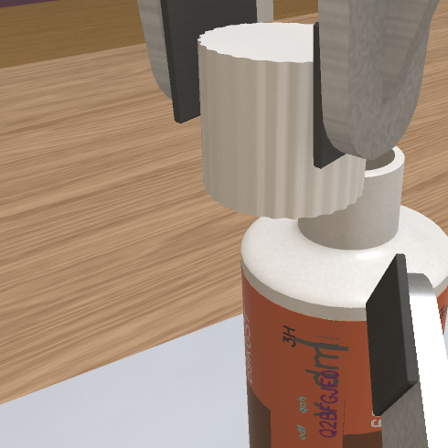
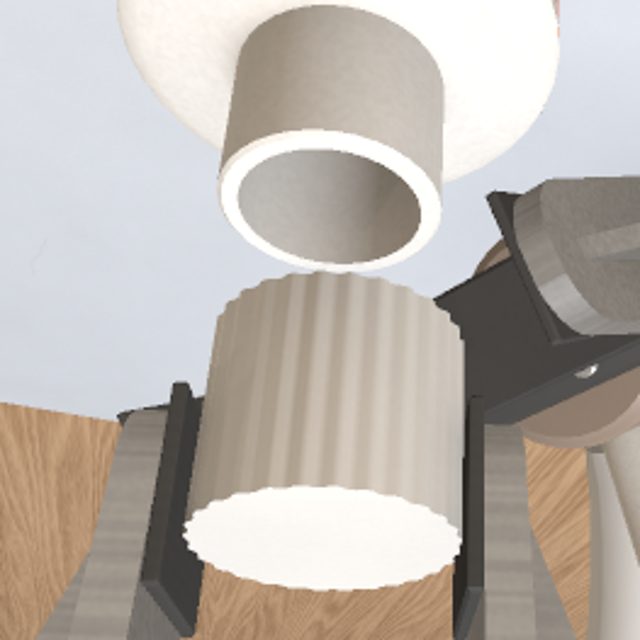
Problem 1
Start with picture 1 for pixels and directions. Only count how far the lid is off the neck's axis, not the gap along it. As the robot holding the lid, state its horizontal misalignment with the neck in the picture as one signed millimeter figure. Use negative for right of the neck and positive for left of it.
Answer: +12 mm

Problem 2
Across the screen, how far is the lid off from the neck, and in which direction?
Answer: 12 mm to the left

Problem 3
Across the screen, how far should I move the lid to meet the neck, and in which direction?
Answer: 12 mm to the right

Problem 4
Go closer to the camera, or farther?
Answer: Farther.

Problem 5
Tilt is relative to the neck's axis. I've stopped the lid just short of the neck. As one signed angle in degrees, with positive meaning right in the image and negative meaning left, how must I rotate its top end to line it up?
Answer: -2°

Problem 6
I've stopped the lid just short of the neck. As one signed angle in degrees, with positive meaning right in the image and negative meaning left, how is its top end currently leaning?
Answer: 2°

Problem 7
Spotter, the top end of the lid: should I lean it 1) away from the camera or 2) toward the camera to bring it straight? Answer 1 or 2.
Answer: 2
